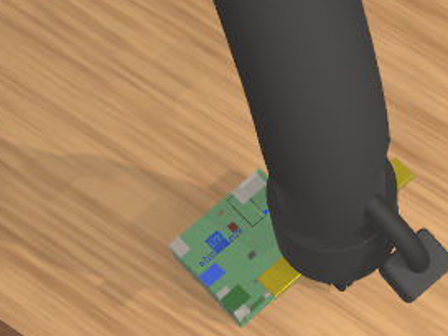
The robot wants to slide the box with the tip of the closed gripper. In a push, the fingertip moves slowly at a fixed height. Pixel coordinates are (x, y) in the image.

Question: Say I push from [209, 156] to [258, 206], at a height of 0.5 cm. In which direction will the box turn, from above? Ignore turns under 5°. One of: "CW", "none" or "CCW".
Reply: CW
